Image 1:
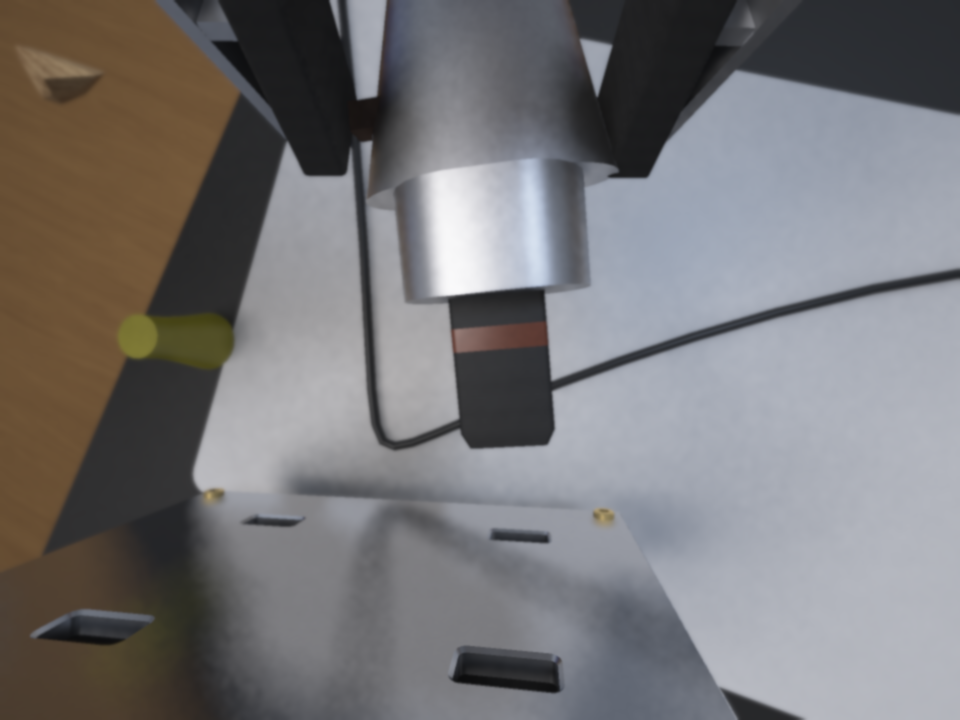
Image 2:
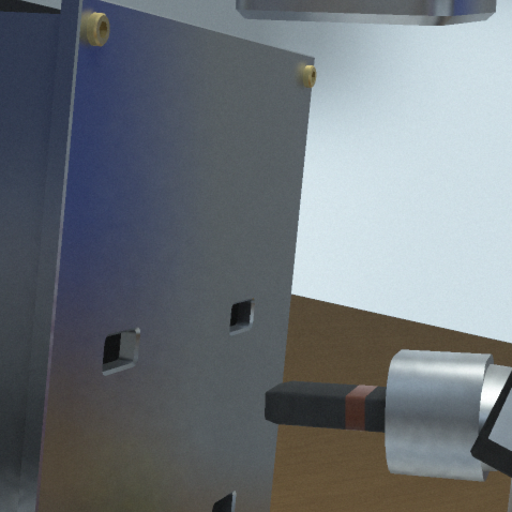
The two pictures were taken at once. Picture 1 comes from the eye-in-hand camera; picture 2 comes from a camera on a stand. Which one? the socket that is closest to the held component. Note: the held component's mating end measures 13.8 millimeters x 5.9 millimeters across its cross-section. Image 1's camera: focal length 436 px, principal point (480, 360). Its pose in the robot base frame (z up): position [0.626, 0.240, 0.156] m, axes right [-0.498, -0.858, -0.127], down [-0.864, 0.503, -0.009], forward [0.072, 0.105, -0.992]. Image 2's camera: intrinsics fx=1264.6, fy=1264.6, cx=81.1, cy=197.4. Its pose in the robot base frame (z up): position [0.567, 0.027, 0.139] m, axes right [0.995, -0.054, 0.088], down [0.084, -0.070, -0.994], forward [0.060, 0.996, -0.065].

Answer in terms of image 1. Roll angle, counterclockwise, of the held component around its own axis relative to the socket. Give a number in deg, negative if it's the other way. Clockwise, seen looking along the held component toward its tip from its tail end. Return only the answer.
-1
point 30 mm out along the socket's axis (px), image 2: (271, 378)
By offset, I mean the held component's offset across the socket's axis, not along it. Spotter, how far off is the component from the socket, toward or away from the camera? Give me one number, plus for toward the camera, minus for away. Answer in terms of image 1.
-4.1 mm
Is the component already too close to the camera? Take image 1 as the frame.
No
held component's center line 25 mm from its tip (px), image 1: (495, 274)
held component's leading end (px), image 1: (509, 442)
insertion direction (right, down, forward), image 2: [-0.88, -0.11, 0.46]
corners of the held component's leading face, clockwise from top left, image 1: (474, 440), (547, 436), (548, 445), (469, 449)
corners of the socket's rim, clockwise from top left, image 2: (106, 338), (139, 329), (136, 362), (103, 373)
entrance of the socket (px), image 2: (121, 350)
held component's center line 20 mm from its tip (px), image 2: (385, 409)
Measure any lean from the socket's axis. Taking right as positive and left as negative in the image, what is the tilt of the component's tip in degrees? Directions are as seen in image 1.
5°
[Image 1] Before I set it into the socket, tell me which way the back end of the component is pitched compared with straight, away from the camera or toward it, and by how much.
Toward the camera by 5°
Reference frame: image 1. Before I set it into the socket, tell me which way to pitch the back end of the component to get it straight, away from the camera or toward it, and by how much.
Away from the camera by 5°
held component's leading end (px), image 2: (272, 401)
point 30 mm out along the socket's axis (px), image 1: (508, 452)
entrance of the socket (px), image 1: (506, 667)
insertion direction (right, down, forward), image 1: [-0.01, 1.00, -0.01]
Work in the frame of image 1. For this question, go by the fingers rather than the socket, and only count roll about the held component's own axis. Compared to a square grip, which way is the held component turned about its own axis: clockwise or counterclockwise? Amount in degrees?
8° clockwise
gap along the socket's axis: 30.6 mm
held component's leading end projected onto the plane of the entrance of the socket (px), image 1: (507, 648)
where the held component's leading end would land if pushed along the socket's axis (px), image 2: (120, 372)
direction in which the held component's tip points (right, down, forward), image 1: [0.09, 0.99, 0.08]
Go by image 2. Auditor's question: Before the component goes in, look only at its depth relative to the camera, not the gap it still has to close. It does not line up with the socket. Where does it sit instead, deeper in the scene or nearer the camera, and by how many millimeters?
Deeper in the scene, 1.0 mm
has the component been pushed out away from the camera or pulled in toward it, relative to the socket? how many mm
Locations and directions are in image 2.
pushed out away from the camera, 1.0 mm
